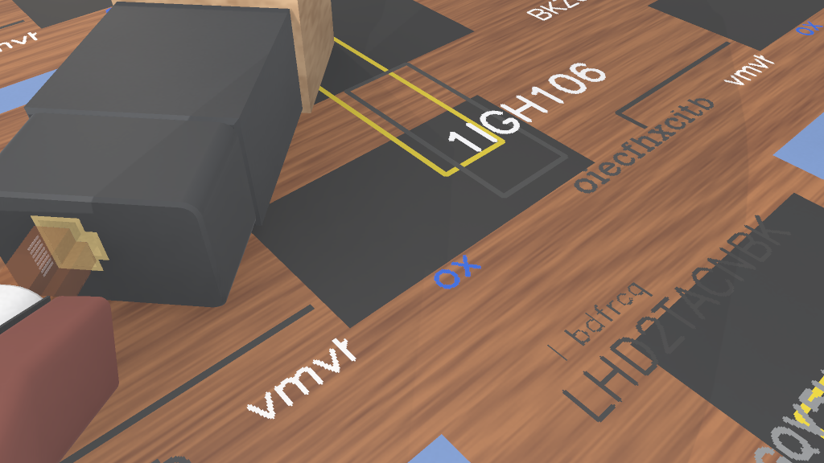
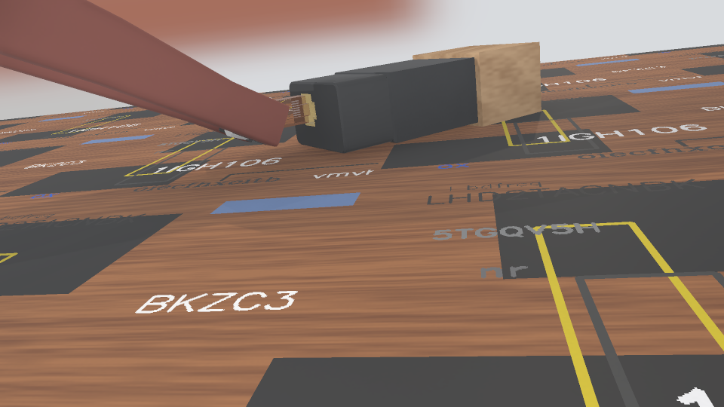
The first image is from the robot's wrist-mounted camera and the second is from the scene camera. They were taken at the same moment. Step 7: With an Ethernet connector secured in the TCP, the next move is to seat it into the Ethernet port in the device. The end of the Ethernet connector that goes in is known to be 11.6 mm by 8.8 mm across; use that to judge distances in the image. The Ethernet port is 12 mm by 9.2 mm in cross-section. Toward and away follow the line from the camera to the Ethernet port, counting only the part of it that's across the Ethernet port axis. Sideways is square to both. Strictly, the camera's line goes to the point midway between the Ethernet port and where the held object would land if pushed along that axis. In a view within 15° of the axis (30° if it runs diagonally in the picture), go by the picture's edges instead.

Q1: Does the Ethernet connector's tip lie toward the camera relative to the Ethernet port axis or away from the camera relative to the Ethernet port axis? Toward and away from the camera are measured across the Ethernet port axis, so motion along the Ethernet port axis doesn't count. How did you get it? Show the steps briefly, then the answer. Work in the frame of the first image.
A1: The first image: tip at (64, 248), Ethernet port at (68, 244)
The second image: tip at (304, 108), Ethernet port at (308, 110)
Let g be the gap along the axis, d the offset away from the first image's camera, and s the offset to the right in the first image
s ≈ -0.2 mm
In the first image it looks 1.1 mm out along the axis: 0.81 g + 0.58 d = 1.1
In the second image it looks -0.9 mm across the axis (down is positive): 0.69 d + 0.73 s = -0.9
Solving: g = 2.1 mm, d = -1.1 mm
Final answer: Toward
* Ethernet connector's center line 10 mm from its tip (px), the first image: (37, 289)
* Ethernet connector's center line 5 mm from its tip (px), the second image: (293, 110)
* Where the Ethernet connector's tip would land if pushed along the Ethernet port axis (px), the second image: (308, 107)
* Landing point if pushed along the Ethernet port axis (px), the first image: (69, 240)
